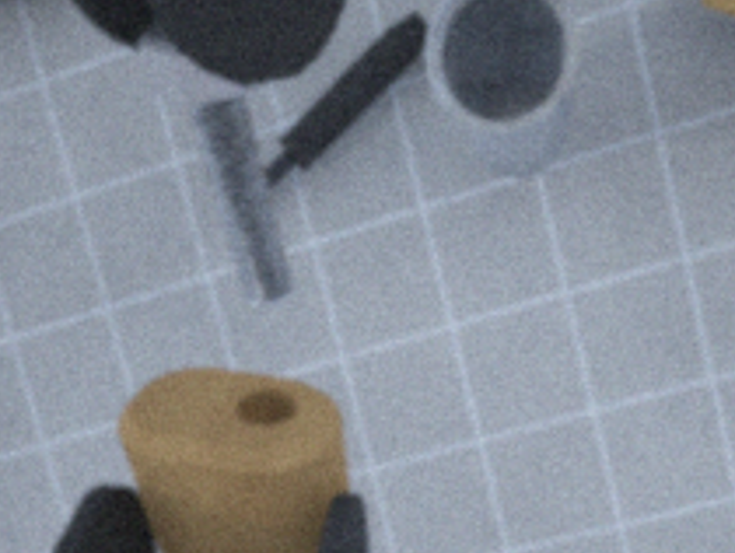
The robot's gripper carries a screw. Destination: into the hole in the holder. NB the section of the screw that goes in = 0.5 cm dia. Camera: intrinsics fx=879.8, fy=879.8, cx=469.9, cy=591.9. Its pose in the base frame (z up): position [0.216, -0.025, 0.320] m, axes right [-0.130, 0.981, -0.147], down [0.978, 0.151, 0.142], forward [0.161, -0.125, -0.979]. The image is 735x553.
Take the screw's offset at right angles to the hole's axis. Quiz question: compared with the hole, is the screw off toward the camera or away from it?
Away from it

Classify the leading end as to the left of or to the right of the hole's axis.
Right

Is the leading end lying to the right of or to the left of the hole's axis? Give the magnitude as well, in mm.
2.3 mm right

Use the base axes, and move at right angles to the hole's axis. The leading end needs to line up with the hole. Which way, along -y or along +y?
-y

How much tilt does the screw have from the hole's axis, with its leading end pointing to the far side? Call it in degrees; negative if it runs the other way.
4

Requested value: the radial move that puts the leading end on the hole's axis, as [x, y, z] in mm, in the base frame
[1.8, -1.2, 2.3]

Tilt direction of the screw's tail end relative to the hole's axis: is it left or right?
Left

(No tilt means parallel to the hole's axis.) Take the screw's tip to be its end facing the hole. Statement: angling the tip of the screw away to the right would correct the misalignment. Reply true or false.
false

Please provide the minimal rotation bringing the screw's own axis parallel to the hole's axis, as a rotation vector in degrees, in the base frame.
[-2, -6, -2]

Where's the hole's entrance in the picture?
(267,407)

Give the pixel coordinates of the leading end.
(269,292)

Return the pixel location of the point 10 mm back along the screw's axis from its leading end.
(242,193)

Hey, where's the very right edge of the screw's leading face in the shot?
(294,287)

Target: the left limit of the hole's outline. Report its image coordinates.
(236,411)

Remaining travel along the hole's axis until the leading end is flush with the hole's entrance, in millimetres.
11.7 mm

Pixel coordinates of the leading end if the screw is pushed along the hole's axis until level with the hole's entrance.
(287,392)

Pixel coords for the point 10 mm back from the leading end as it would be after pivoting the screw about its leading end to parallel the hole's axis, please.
(252,188)
